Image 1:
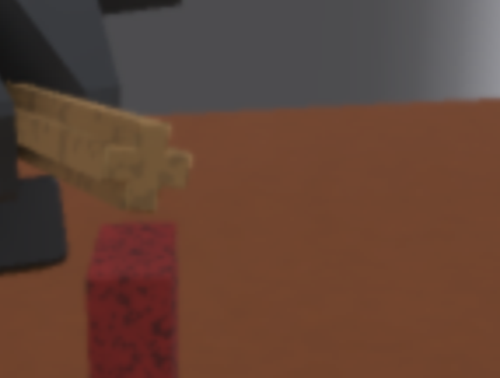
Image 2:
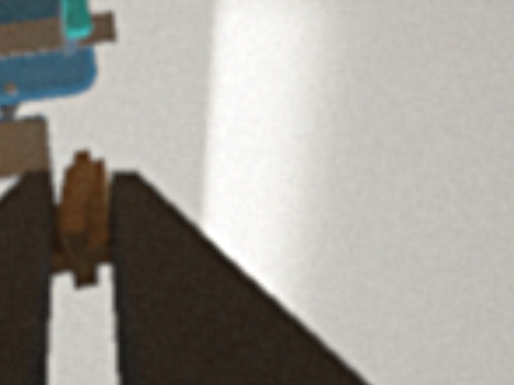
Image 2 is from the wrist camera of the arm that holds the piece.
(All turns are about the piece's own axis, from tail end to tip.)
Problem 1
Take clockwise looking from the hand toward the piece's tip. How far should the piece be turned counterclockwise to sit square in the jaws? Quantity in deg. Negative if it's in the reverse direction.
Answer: -13
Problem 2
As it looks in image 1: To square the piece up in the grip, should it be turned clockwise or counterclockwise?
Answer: counterclockwise
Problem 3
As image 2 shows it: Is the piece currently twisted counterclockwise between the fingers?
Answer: yes
